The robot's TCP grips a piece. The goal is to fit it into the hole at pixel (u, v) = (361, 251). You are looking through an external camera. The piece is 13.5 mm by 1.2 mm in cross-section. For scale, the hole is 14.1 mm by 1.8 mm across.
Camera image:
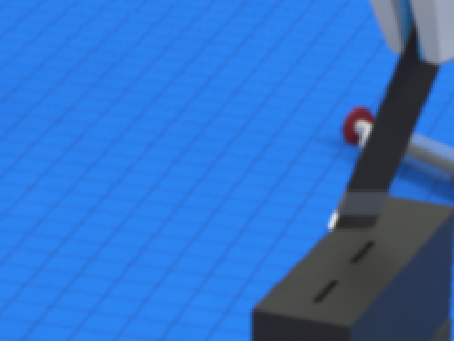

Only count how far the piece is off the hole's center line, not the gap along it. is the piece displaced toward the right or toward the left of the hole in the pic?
toward the left
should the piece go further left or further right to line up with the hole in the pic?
further right
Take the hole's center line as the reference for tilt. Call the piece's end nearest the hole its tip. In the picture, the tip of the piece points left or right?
left
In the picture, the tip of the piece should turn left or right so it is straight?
right
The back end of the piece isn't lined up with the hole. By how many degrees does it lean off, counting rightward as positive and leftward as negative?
+18°
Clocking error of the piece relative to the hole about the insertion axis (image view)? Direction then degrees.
CW 31 deg
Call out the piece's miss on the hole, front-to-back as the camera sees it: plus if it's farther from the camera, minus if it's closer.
+8.1 mm
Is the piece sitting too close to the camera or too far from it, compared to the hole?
Too far
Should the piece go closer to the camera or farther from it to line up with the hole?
Closer
